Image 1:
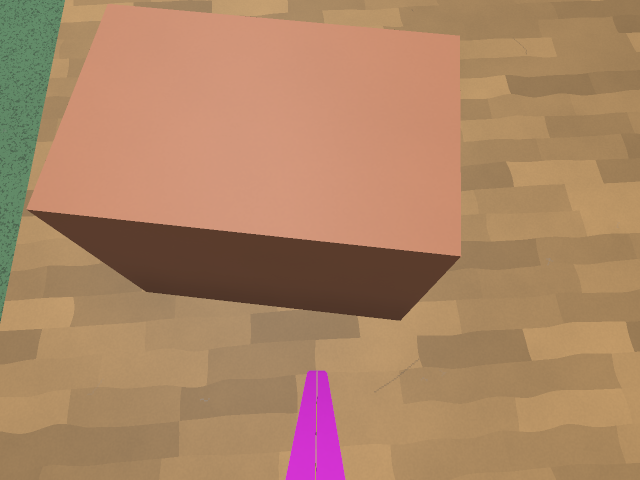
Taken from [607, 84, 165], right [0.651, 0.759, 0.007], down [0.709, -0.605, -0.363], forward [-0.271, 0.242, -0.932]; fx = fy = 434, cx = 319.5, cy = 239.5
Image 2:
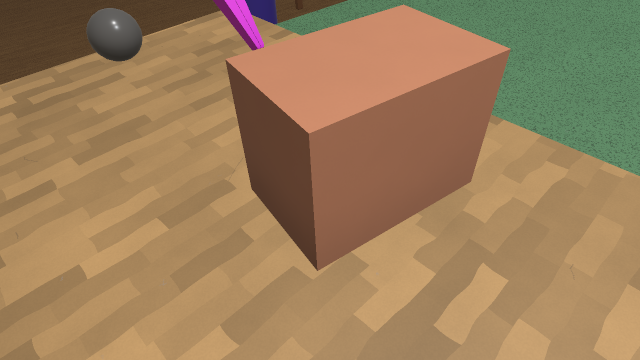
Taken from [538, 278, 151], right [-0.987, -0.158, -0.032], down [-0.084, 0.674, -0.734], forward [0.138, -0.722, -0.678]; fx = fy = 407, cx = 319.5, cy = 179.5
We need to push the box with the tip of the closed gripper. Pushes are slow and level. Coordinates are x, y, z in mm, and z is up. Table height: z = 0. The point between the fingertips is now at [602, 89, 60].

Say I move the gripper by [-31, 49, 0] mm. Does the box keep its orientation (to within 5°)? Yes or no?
No
